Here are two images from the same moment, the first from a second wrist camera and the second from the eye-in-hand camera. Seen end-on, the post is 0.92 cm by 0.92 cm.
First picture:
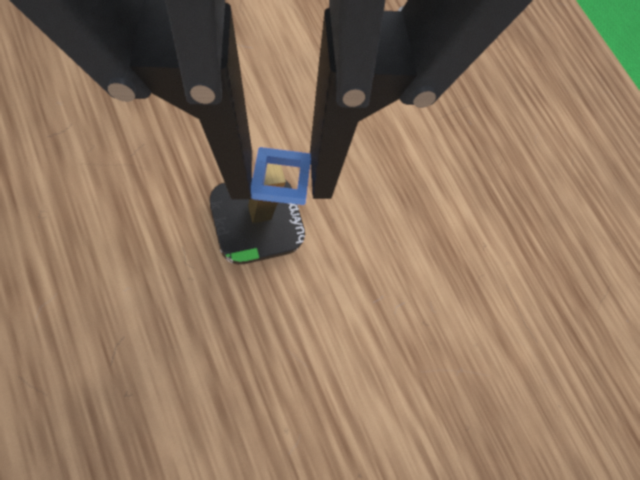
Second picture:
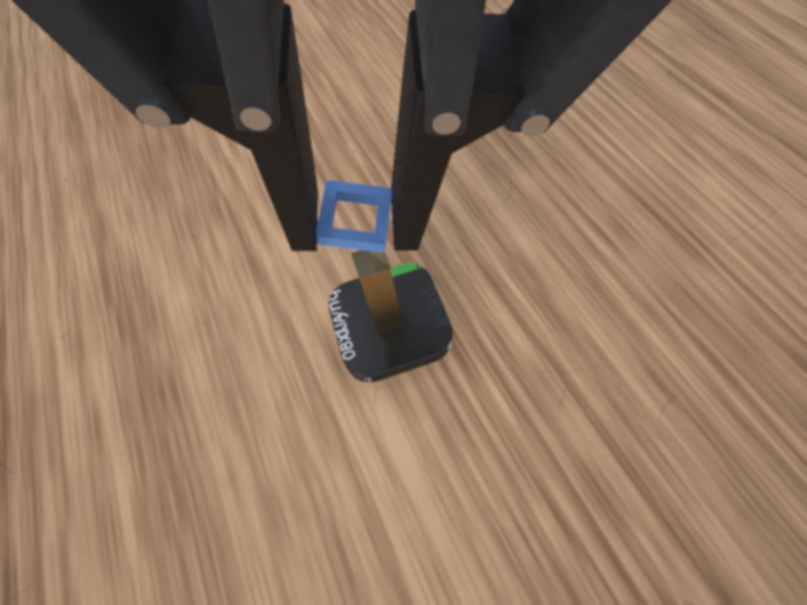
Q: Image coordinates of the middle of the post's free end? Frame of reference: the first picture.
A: (270, 172)
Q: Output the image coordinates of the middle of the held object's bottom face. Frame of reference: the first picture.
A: (281, 179)
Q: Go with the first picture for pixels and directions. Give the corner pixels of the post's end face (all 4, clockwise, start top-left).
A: (255, 163), (279, 160), (285, 181), (261, 185)
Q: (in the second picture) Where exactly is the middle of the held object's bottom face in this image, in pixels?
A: (355, 220)
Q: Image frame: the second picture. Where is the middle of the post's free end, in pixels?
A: (370, 260)
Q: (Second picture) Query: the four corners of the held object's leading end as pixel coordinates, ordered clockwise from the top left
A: (327, 189), (391, 197), (384, 253), (316, 245)
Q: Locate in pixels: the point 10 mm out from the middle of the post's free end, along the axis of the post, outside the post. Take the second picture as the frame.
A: (364, 239)
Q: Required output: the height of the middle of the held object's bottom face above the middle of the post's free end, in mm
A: 9.3 mm
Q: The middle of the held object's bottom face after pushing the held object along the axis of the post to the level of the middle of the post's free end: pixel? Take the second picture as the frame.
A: (361, 240)
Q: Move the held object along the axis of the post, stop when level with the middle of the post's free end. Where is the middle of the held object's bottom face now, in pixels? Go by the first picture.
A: (277, 191)
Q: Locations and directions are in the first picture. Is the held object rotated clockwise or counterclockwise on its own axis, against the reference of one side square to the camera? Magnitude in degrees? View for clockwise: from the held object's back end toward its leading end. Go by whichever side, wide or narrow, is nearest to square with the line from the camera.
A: clockwise, 8 degrees
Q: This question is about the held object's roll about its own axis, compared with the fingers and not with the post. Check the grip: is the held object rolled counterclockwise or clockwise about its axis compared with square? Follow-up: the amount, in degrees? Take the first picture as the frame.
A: clockwise, 8 degrees
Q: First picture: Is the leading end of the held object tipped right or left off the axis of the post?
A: right
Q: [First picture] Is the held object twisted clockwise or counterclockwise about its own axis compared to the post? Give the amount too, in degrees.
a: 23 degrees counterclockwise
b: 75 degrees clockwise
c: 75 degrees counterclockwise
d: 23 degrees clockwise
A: d
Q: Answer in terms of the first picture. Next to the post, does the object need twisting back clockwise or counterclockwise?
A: counterclockwise
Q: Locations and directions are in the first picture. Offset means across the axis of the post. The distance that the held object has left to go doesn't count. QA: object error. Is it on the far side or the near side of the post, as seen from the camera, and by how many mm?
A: Near side, 6.4 mm
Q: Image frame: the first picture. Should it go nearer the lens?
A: No
